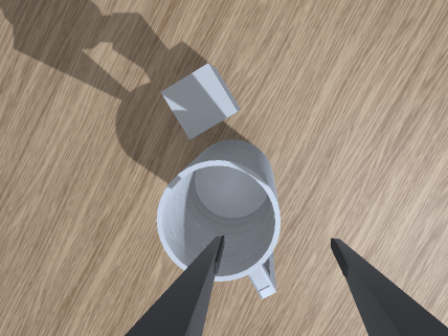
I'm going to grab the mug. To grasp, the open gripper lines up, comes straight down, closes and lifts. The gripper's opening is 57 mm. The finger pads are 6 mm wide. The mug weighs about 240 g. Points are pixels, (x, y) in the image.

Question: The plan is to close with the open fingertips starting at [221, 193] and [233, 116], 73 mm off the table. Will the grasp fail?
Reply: No
